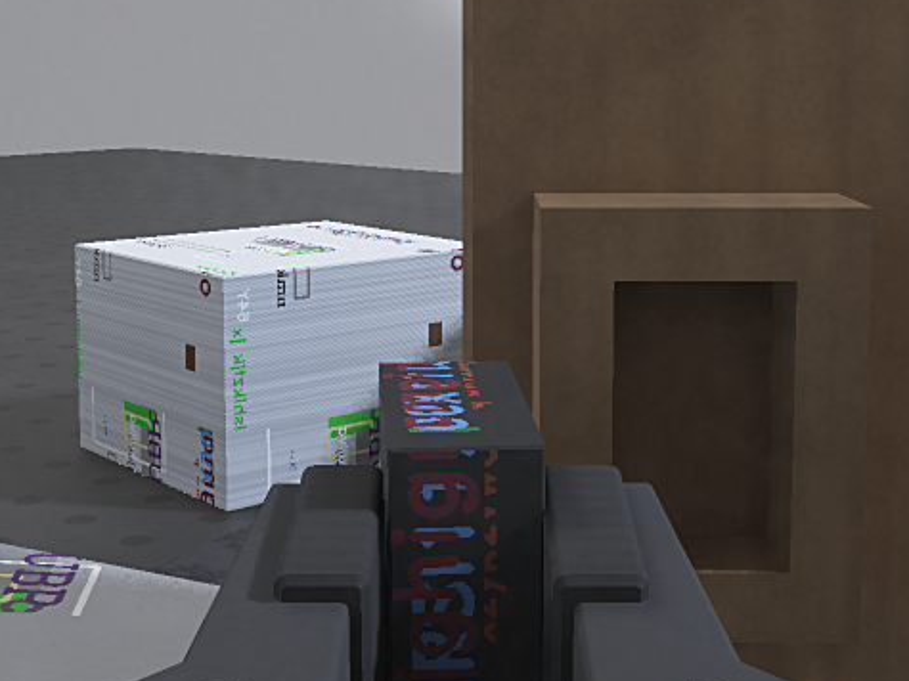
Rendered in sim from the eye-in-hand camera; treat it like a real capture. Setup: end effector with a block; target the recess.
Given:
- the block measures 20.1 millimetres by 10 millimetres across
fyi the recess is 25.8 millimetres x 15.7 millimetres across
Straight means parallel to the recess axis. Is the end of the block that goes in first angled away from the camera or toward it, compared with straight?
toward
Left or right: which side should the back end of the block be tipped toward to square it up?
Left
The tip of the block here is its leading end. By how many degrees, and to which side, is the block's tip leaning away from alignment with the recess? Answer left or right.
4 degrees, left
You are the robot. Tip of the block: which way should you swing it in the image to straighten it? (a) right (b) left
a
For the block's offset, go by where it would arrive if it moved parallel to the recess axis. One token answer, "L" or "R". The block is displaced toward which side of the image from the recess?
L
